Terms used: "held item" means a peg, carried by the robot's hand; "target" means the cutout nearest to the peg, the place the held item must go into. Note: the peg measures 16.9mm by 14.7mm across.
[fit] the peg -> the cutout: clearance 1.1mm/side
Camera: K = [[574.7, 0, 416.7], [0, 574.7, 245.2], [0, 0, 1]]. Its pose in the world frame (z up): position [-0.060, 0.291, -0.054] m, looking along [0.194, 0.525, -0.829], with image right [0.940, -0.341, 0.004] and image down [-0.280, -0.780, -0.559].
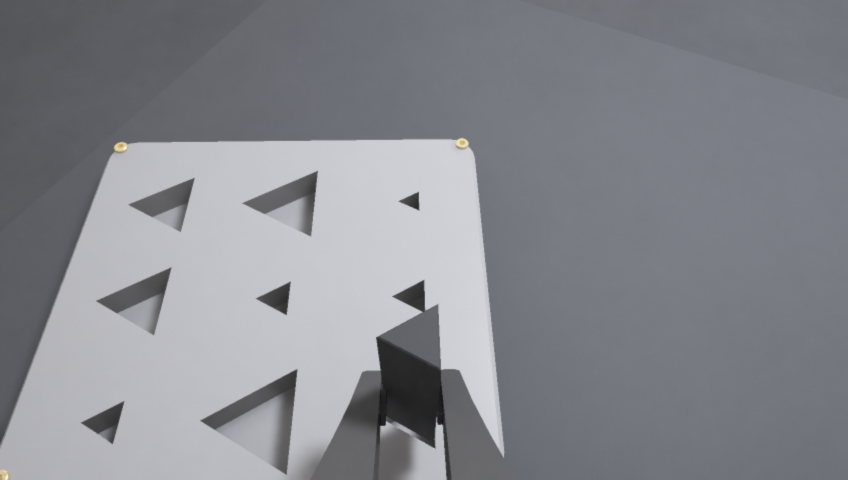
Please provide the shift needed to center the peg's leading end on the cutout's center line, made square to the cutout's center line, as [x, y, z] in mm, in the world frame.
[0.6, 3.3, 0.0]
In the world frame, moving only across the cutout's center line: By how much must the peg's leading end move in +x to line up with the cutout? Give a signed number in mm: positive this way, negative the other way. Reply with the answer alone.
0.6
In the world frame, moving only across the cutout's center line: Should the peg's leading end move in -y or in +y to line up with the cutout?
+y
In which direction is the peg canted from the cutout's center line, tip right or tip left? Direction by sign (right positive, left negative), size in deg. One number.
0
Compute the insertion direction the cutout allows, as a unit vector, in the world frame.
[0.00, 0.00, -1.00]
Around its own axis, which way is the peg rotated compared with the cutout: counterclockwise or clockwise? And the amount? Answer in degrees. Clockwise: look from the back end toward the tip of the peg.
0°
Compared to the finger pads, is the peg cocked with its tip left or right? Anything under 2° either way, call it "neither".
neither
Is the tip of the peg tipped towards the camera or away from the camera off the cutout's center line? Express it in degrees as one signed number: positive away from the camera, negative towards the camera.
0
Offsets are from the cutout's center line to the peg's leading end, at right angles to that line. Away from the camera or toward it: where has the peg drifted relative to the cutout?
Toward it
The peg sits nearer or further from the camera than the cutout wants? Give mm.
Nearer, 3.3 mm.
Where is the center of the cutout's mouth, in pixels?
(415, 416)
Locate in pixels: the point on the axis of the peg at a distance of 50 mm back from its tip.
(418, 352)
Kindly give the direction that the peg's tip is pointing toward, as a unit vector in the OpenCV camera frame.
[0.00, 0.56, 0.83]
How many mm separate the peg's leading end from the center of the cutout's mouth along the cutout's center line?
11.0 mm
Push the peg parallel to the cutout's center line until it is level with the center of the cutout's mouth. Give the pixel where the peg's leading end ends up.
(417, 426)
